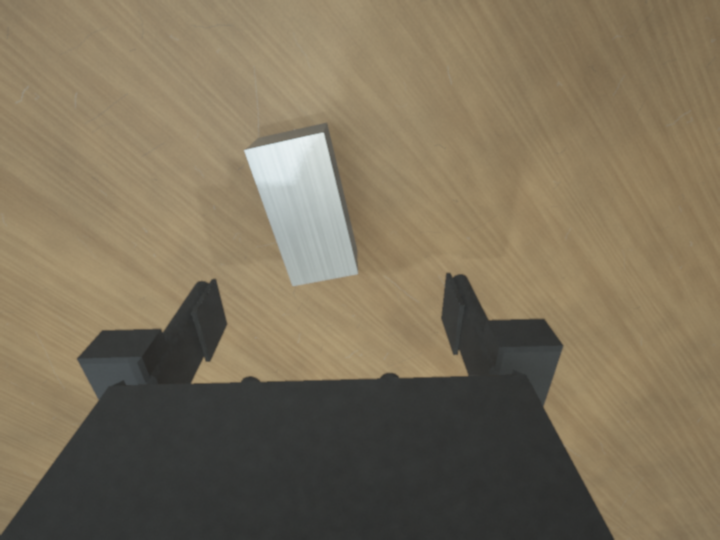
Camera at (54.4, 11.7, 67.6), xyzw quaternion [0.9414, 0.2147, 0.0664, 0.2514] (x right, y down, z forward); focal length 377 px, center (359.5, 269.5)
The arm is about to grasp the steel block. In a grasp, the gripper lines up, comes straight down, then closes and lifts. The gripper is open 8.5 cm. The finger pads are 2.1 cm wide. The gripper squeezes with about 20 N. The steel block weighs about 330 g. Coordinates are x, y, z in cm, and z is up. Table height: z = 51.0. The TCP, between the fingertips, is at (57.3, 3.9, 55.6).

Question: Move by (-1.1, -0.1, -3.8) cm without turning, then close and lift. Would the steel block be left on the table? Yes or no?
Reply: No
